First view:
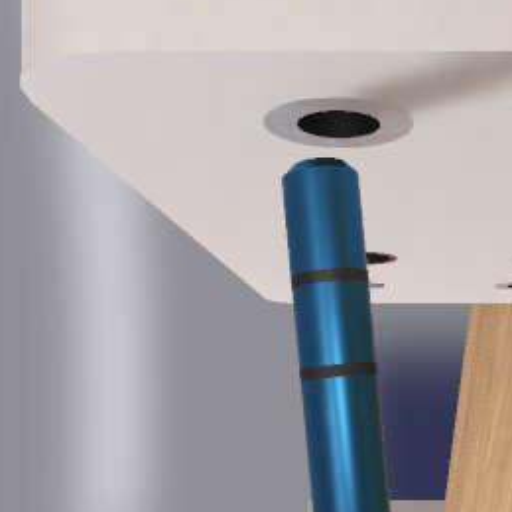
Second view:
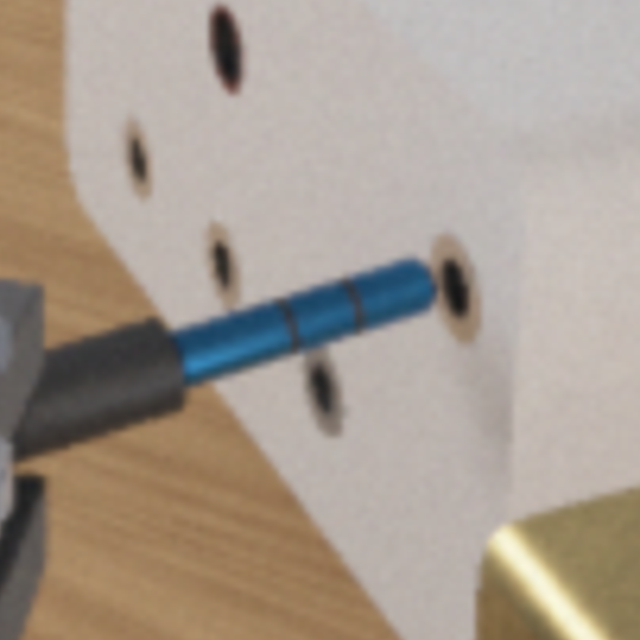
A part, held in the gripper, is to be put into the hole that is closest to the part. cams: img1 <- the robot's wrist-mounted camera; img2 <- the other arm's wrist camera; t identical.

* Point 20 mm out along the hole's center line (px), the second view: [285, 326]
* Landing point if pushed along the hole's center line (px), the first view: [319, 124]
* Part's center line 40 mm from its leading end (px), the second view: [75, 392]
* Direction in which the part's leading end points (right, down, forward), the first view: [-0.09, -1.00, 0.00]
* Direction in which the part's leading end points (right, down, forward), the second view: [0.90, -0.22, 0.38]
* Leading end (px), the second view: [427, 281]
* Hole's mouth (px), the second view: [455, 288]

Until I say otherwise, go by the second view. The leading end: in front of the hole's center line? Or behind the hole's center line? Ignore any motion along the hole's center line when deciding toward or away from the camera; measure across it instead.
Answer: In front
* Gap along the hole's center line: 3 mm
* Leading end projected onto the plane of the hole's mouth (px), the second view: [455, 275]

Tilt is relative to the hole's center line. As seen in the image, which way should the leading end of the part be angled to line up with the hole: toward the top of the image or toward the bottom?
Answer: bottom

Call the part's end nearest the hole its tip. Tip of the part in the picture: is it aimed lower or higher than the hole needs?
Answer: higher

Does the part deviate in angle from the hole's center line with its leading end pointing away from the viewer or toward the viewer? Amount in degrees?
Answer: Toward, 3°

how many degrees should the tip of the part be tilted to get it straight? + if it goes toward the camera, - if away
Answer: -3°
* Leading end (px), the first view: [319, 165]
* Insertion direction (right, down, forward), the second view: [0.90, -0.13, 0.42]
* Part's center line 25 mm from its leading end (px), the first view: [347, 469]
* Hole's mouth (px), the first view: [338, 124]
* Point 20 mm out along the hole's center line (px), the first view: [338, 368]
